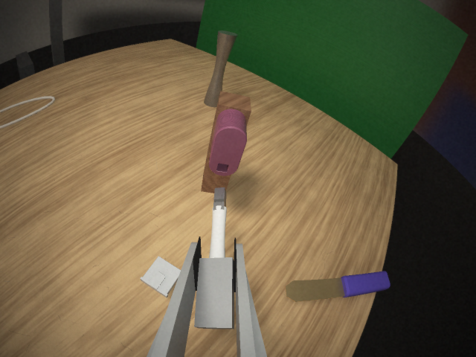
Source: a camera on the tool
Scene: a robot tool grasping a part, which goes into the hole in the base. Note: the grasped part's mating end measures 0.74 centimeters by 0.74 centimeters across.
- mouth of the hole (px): x=222, y=168
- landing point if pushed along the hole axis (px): x=222, y=171

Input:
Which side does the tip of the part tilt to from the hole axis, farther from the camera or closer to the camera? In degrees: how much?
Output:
0°

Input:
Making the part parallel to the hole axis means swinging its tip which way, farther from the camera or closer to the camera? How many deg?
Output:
0°
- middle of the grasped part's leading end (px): x=220, y=190
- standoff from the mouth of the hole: 20 mm
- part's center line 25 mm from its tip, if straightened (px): x=219, y=219
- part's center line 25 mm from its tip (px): x=219, y=219

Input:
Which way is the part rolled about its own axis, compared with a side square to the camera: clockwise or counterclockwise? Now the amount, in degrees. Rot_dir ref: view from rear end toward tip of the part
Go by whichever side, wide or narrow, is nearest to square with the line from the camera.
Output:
Can't tell exactly from this view: probably between 3° counterclockwise and 38° counterclockwise. A closer look or another angle would help.
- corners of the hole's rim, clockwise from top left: x=218, y=163, x=228, y=165, x=226, y=172, x=216, y=170
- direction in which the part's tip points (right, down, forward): [0.00, -0.73, 0.68]

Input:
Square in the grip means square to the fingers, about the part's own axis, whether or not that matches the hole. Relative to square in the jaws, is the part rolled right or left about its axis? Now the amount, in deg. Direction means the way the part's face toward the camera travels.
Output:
Hard to tell from this view: somewhere between 25° left and 10° right. A closer look or another angle would help.

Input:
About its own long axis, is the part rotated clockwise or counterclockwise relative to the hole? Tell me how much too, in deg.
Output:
Unclear from this view: probably between 1° counterclockwise and 36° counterclockwise. I'd look again from closer, or from another side.

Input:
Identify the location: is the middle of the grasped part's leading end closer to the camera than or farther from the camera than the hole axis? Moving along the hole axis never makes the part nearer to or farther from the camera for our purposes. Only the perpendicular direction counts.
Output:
farther
